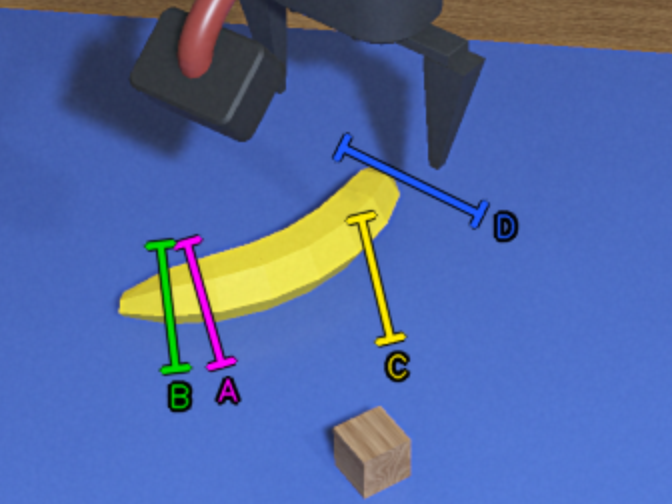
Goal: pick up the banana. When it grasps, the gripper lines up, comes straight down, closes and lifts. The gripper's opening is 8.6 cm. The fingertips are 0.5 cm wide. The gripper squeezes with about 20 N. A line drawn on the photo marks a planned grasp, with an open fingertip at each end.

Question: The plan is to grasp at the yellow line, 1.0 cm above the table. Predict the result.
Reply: A finger hits the banana on the way in.
